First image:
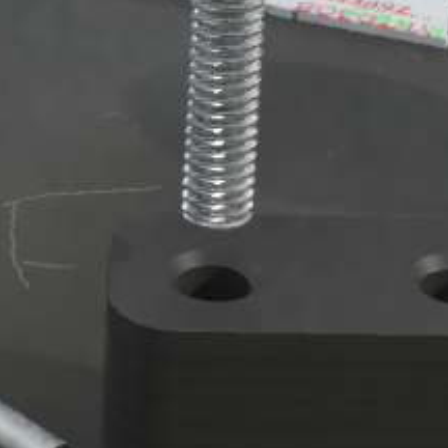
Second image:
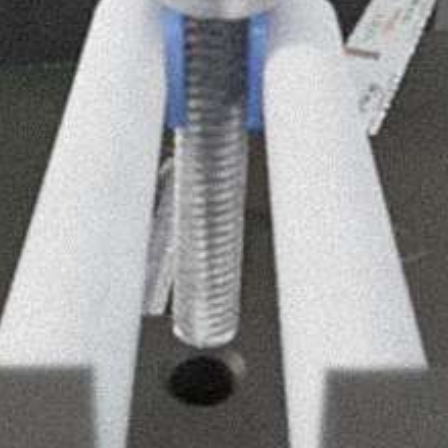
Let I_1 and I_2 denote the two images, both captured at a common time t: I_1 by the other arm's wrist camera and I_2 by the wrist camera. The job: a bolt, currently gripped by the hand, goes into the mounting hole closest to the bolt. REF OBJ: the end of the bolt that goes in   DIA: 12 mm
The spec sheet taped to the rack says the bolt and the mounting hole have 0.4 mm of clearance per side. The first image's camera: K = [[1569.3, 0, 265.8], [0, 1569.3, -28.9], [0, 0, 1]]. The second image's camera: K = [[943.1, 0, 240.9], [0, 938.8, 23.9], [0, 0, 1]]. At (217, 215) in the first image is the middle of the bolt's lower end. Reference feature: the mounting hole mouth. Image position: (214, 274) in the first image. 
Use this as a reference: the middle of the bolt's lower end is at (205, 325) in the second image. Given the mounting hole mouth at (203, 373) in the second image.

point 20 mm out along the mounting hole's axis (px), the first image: (221, 169)
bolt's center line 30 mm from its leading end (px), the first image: (226, 46)
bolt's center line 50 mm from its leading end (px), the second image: (213, 92)
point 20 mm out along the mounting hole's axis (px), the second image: (204, 289)
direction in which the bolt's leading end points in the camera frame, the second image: [-0.04, 0.89, 0.46]
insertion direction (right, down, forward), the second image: [-0.03, 0.91, 0.42]
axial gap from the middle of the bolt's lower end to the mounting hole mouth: 0.011 m
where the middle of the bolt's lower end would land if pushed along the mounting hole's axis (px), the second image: (204, 372)
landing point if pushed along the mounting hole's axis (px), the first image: (212, 275)
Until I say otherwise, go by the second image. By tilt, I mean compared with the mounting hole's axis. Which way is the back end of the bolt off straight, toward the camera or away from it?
Toward the camera, by 2.7°.
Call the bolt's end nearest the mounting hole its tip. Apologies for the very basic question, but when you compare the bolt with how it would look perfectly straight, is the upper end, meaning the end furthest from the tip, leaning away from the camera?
No
